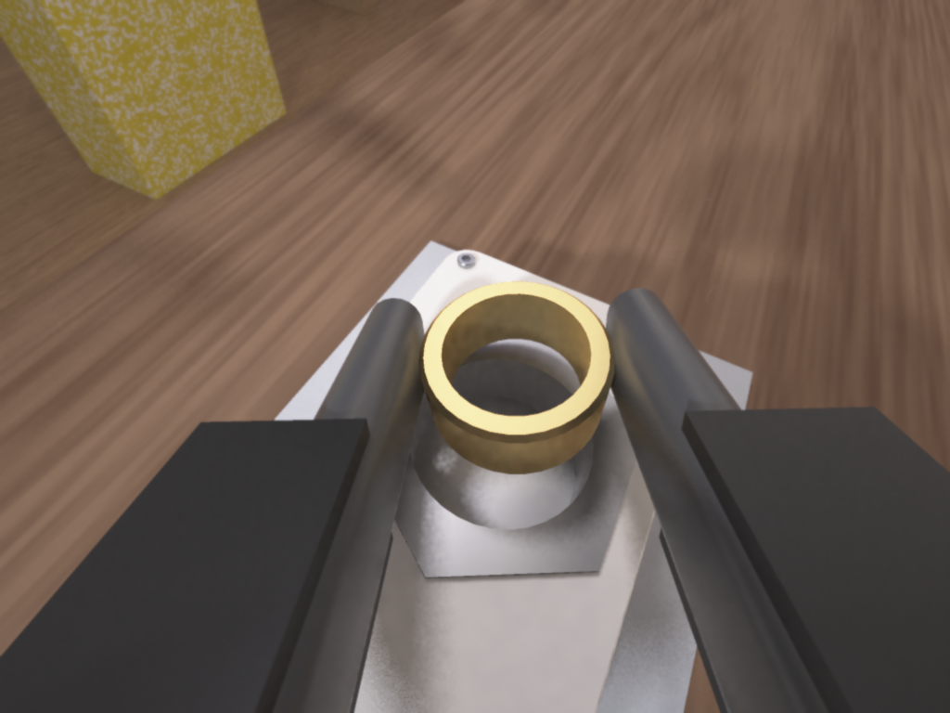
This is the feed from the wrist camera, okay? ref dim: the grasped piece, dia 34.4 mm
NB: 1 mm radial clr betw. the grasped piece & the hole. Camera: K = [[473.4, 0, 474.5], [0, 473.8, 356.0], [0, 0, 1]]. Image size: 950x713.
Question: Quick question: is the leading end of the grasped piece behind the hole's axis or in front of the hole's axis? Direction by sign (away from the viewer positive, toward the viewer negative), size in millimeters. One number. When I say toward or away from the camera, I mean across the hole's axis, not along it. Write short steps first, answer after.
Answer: Leading end at (515,391), hole at (501,435)
Gap along the axis ≈ 3.8 mm
Pushed straight in, it lands at (512,401)
Its miss has a component of 35.7 px away from the viewer
Scale that way ≈ 4.37 px/mm
Offset = 35.7 / 4.37 = 8.2 mm
=> 8.2
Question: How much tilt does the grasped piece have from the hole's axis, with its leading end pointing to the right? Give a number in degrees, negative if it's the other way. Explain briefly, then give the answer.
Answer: Leading end at (515,391)
10 mm back along its center line: (515,364)
If it were straight, that would be at (522,363)
The difference has a component of 6.7 px to the left
At about 5.49 px/mm, that's 6.7 / 5.49 = 1.2 mm
Its top leans asin(1.2 / 10) = 7° that way, so its leading end points to the right
=> 7
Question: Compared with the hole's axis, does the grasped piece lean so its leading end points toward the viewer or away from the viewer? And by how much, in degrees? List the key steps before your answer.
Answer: Leading end at (515,391)
10 mm back along its center line: (515,364)
If it were straight, that would be at (522,363)
The difference has a component of 2.0 px toward the viewer
At about 4.47 px/mm, that's 2.0 / 4.47 = 0.4 mm
Its top leans asin(0.4 / 10) = 2° that way, so its leading end points away from the viewer
=> Away, 2°
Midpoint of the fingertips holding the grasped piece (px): (513,337)
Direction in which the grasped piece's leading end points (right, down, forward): [0.07, 0.56, 0.82]
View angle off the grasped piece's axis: 30°
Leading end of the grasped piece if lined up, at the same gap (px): (503,426)
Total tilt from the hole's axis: 7°
